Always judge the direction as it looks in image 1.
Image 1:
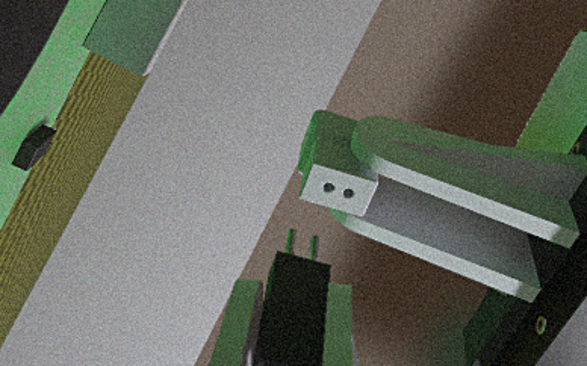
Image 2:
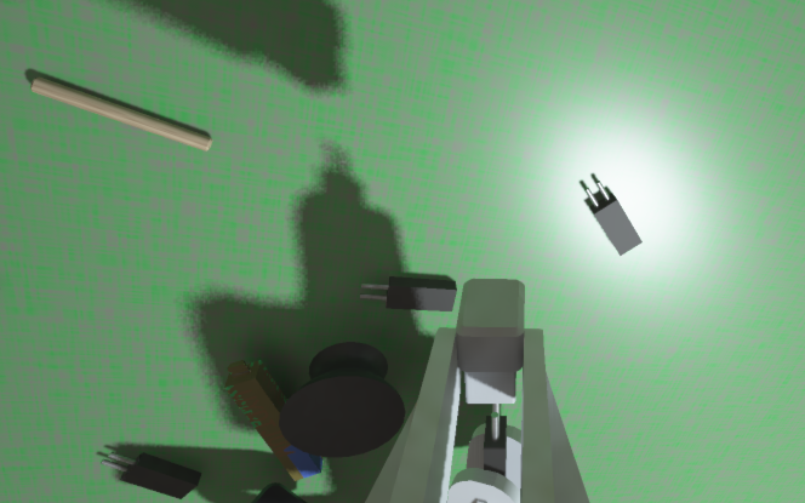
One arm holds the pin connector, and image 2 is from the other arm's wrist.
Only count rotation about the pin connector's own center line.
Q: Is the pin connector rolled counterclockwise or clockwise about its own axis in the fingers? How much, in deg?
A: clockwise, 15°
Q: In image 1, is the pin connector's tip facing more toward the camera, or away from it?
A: away
